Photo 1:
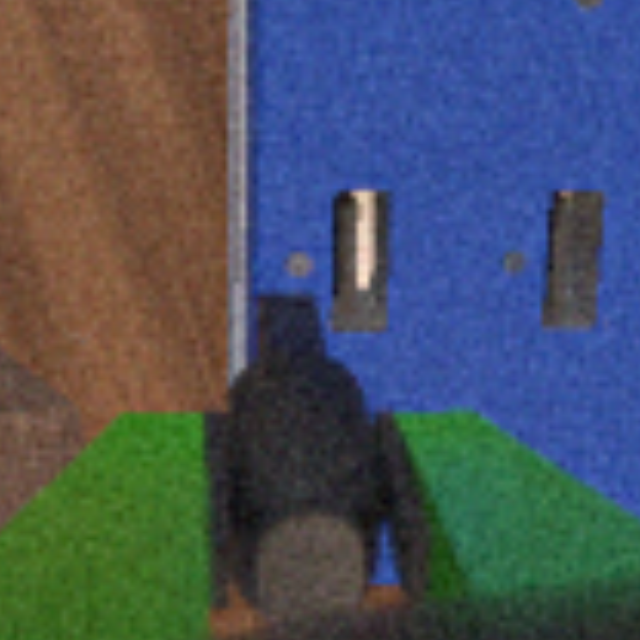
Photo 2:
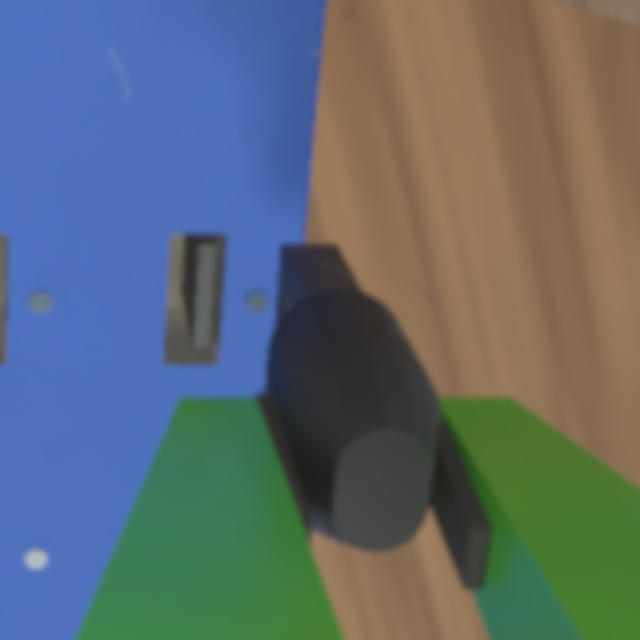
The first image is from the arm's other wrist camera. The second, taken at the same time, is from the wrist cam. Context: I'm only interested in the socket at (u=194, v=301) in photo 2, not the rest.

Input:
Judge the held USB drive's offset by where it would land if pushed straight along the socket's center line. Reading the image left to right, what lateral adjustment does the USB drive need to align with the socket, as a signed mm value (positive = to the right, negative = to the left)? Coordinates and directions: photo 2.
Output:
-8 mm

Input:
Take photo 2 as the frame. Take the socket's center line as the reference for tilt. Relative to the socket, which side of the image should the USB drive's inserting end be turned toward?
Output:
Right

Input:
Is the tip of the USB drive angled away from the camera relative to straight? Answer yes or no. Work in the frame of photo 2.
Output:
yes

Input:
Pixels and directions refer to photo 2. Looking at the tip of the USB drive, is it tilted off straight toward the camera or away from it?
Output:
Away

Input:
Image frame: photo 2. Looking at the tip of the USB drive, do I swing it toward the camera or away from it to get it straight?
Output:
Toward

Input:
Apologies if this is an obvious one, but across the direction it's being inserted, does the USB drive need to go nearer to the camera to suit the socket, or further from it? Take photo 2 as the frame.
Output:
further

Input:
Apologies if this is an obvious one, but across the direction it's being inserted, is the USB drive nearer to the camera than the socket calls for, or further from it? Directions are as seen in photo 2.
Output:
nearer
